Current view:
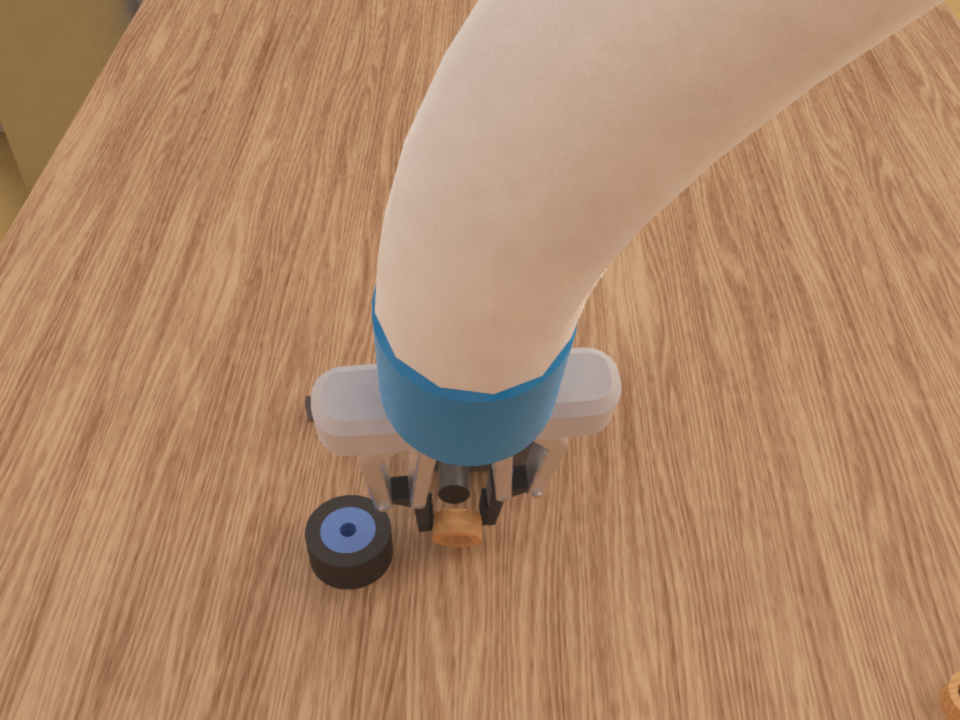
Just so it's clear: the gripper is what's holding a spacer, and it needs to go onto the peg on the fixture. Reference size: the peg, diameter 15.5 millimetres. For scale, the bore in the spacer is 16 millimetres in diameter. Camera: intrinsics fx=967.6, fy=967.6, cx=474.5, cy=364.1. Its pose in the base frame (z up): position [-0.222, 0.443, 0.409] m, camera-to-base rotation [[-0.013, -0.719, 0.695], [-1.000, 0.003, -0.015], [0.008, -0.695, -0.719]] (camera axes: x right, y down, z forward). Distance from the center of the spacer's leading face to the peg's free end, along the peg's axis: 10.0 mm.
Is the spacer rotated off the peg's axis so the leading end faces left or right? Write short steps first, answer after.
Leading end at (457, 516)
10 mm back along its center line: (456, 536)
If it were straight, that would be at (457, 533)
The difference has a component of 0.9 px left
At about 2.09 px/mm, that's 0.9 / 2.09 = 0.4 mm
Its rear end leans asin(0.4 / 10) = 2° that way, so its leading end points right
Final answer: Right
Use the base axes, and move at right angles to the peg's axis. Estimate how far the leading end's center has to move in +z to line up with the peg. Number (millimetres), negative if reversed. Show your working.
Move right ≈ -1.8 mm, along [0.00, -1.00, -0.01]
Move away from the camera ≈ -3.9 mm, along [0.00, 0.01, -1.00]
z: -1.8 × -0.01 + -3.9 × -1.0 = 3.9 mm
Final answer: 3.9
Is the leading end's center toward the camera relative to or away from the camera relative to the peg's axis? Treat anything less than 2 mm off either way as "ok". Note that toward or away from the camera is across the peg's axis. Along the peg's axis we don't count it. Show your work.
Leading end at (457, 516), peg at (454, 494)
Gap along the axis ≈ 10.0 mm
Pushed straight on, it lands at (457, 499)
Its miss has a component of 4.7 px away from the camera
Scale that way ≈ 1.22 px/mm
Offset = 4.7 / 1.22 = 3.9 mm
Final answer: Away
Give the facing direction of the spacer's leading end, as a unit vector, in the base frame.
[0.96, -0.05, 0.29]
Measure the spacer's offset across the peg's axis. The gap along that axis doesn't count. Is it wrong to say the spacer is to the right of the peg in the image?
No
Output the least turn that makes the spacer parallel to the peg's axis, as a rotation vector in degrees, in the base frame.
[0, 17, 3]
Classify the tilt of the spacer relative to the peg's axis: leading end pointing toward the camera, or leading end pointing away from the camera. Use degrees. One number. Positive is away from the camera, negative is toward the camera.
-17
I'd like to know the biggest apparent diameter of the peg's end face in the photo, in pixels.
32 px
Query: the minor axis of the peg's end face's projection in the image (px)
19 px
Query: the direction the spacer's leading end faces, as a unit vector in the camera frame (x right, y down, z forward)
[0.04, -0.89, 0.46]
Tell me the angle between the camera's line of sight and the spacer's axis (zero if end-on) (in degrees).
71°
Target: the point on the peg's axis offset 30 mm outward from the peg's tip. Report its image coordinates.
(453, 546)
